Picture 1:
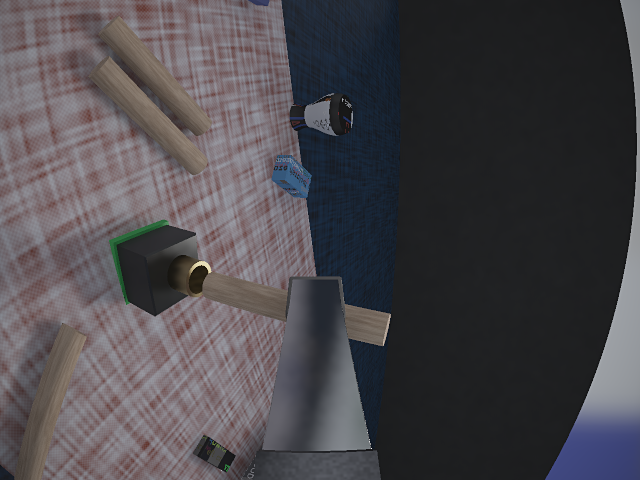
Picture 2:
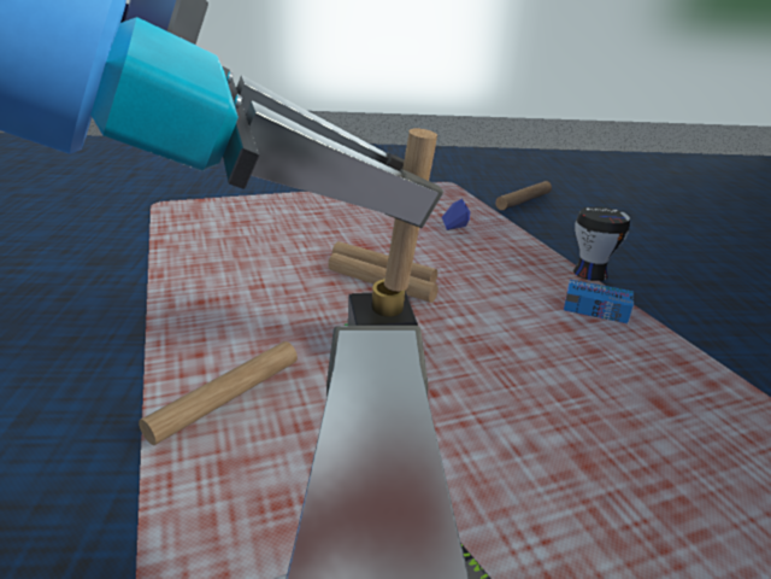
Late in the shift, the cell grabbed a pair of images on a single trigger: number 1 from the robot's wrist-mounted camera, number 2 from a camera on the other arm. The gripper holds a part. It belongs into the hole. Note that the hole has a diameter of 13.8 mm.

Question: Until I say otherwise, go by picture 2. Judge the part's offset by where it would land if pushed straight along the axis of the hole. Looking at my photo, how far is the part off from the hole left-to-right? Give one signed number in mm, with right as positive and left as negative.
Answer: +3.7 mm
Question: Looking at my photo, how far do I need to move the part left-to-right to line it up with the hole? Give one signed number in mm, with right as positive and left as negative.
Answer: -3.7 mm
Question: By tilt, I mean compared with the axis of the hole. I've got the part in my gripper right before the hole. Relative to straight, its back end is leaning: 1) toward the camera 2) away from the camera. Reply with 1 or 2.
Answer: 2
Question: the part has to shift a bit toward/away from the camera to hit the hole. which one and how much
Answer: away, 2.2 mm
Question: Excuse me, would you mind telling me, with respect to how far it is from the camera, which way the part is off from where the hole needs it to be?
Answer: Too near the camera
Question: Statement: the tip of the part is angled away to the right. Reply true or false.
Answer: false
